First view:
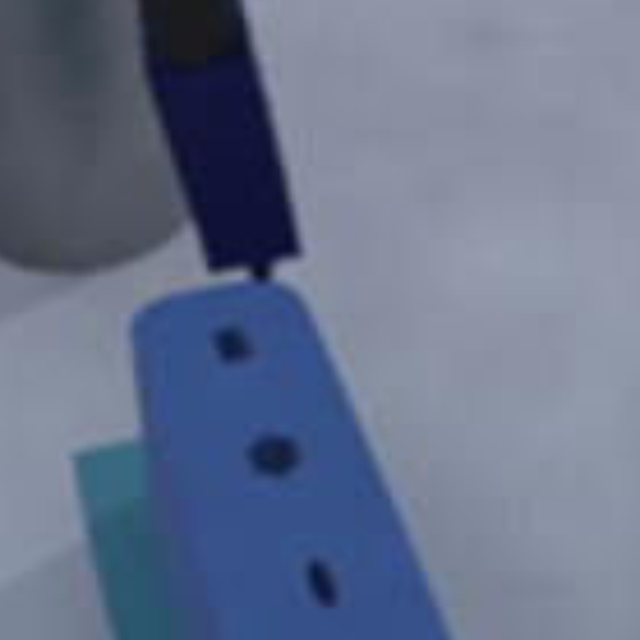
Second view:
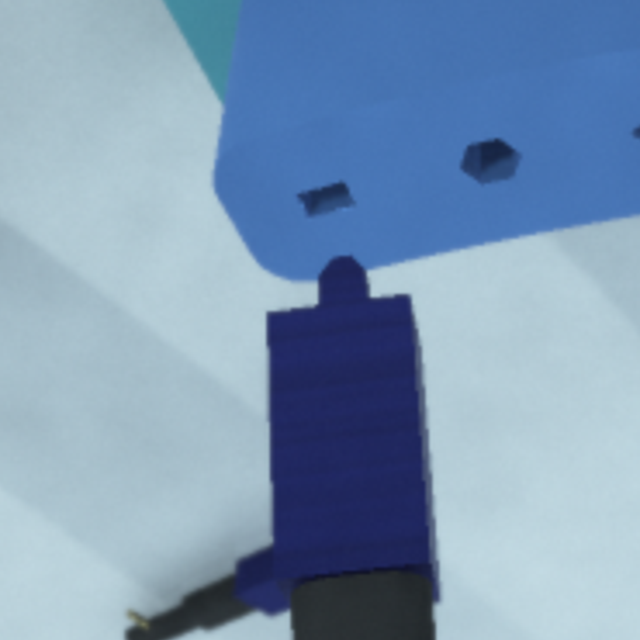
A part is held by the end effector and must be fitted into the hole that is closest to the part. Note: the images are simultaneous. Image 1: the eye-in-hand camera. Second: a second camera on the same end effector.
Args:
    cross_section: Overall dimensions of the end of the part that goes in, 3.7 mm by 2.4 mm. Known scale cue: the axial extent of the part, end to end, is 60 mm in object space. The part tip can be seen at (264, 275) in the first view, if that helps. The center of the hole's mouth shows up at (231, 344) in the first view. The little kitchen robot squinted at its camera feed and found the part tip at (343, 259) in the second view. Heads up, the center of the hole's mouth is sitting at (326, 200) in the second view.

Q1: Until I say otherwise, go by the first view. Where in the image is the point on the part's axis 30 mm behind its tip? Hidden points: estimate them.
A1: (186, 6)
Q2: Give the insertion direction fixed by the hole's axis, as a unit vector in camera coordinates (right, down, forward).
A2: [0.12, 0.62, 0.78]
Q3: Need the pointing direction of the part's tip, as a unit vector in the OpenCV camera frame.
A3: [0.30, 0.57, 0.77]
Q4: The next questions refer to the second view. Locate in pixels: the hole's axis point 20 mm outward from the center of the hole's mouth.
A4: (317, 372)
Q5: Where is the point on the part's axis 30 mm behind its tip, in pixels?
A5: (362, 615)
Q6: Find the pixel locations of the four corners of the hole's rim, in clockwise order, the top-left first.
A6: (296, 194), (344, 182), (355, 206), (309, 218)
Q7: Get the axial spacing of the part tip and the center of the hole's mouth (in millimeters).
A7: 11.0 mm
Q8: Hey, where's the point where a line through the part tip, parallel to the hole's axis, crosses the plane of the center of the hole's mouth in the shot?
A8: (347, 171)
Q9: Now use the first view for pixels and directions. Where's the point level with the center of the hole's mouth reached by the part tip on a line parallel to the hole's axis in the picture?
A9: (265, 359)
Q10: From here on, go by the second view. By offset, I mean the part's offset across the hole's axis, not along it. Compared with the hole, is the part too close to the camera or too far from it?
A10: Too close
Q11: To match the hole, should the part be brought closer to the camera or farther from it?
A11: Farther
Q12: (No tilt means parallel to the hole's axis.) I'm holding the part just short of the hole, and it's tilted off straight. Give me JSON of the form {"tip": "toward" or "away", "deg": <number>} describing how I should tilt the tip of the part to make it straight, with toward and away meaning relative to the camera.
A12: {"tip": "away", "deg": 10}
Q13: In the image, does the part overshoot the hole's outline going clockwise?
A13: Yes.
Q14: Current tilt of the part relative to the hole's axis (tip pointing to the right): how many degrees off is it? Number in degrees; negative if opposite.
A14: -4
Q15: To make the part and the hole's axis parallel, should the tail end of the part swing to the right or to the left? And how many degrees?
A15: Left, 4 degrees
